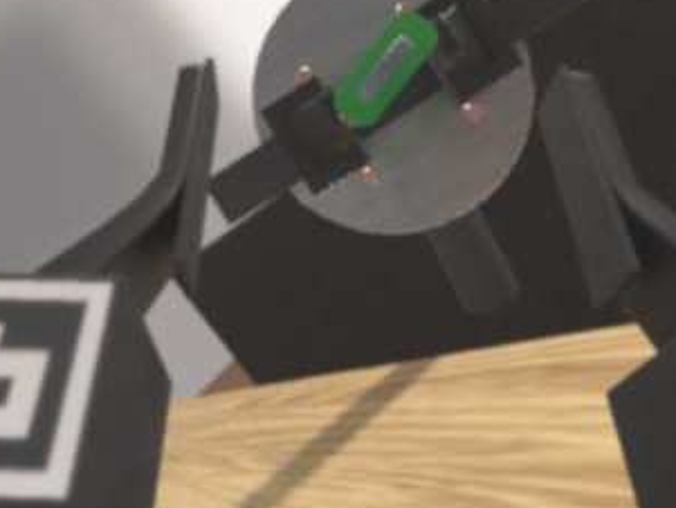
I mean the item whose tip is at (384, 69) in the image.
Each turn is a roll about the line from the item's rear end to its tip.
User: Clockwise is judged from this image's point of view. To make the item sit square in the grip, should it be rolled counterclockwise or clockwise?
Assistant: clockwise

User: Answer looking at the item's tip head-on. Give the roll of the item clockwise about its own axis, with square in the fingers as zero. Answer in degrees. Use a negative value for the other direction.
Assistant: -19

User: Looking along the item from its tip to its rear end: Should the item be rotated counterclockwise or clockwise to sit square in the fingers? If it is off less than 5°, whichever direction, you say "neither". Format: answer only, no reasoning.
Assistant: clockwise
